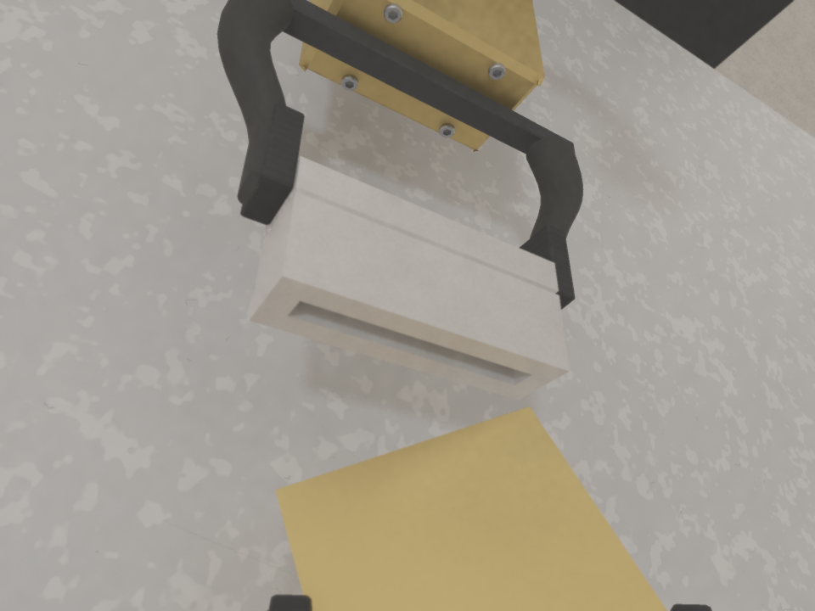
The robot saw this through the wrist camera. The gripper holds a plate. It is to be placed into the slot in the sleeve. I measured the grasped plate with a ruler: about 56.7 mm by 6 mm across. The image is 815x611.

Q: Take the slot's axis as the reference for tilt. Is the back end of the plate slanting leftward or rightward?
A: It slants rightward.
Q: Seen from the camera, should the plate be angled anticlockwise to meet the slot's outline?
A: No
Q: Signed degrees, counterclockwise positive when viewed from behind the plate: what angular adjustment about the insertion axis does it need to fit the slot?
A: -28
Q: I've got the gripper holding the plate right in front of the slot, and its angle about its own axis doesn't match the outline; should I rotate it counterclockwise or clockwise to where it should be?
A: Rotate it 28° clockwise.
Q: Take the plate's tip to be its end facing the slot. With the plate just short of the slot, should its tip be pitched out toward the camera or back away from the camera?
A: Out toward the camera
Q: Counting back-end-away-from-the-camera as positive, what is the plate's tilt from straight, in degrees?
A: -14 degrees
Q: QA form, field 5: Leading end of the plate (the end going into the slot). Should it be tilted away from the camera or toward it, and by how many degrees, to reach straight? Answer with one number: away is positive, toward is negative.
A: -14°
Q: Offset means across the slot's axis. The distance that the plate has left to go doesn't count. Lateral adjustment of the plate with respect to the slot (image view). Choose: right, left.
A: Right
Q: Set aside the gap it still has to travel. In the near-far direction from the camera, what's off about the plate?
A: It's too far from the camera.
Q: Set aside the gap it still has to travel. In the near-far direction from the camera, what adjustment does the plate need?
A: Move it nearer the camera.
